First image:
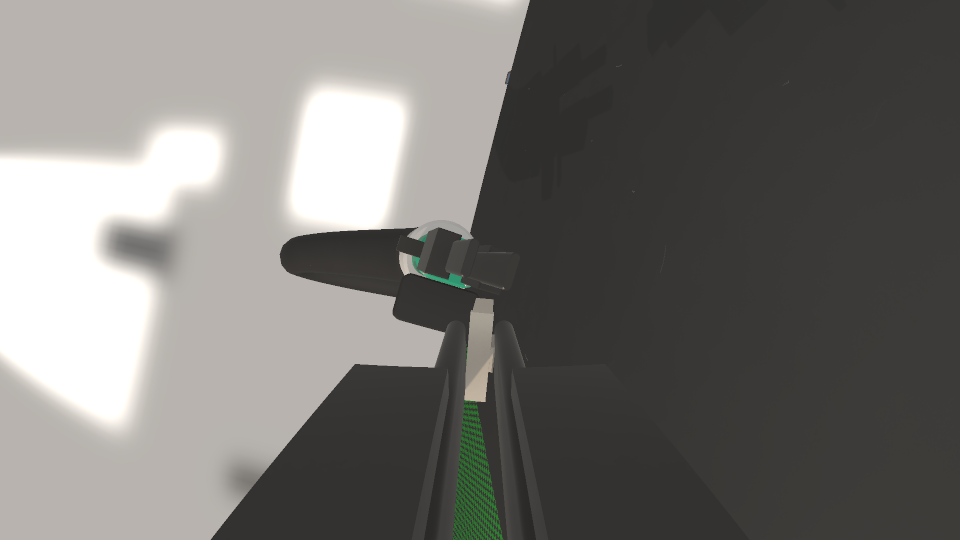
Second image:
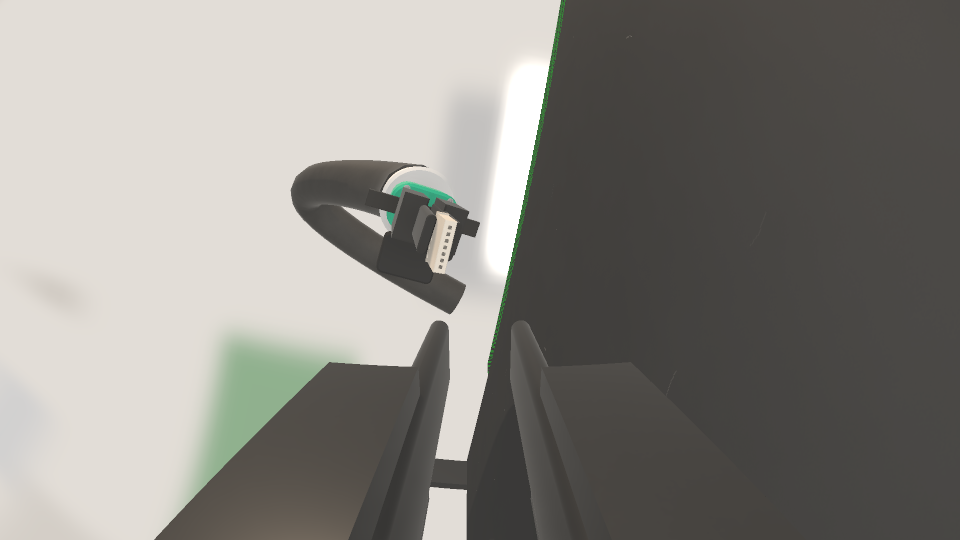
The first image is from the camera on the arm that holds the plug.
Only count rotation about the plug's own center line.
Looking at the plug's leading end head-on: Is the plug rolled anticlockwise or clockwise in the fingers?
anticlockwise

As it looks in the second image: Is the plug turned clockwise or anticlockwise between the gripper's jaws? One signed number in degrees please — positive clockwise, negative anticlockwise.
-5

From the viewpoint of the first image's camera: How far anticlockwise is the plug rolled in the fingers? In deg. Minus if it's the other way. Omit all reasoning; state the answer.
-5
